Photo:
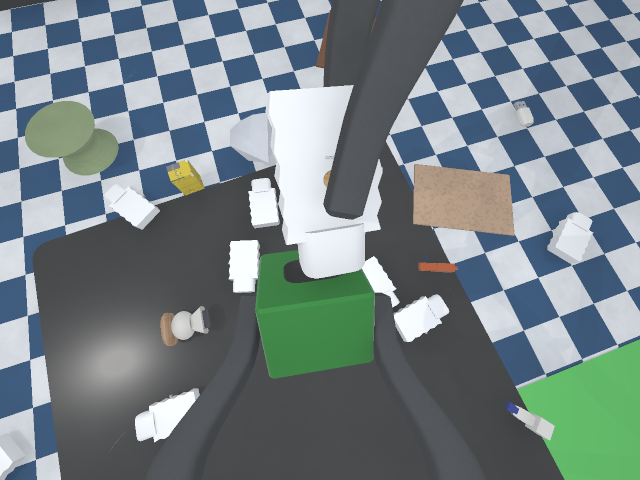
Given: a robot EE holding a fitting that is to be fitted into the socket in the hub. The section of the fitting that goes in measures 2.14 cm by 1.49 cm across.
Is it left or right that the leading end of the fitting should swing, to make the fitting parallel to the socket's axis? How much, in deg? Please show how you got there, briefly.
Leading end at (331, 263)
50 mm back along its center line: (322, 103)
If it were straight, that would be at (322, 103)
The difference has a component of 0.0 px right
At about 3.77 px/mm, that's 0.0 / 3.77 = 0.0 mm
Its tail end leans asin(0.0 / 50) = 0° that way
Answer: 0°
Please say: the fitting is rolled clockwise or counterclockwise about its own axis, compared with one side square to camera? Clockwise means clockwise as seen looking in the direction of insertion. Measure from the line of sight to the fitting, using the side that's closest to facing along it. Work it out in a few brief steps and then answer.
Across its leading end, its midline runs from (302, 269) to (359, 258)
Square to the camera, that would run from (302, 265) to (361, 262)
So it's rolled about 14° counterclockwise
Answer: counterclockwise
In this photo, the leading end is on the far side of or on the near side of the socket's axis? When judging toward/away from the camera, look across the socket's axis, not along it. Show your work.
Leading end at (331, 263), socket at (313, 268)
Gap along the axis ≈ 5.7 mm
Pushed straight in, it lands at (332, 277)
Its miss has a component of 10.4 px to the near side
Scale that way ≈ 1.53 px/mm
Offset = 10.4 / 1.53 = 6.8 mm
Answer: near side
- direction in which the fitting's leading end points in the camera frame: [0.07, 0.90, 0.43]
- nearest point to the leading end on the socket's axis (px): (312, 255)
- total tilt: 0°
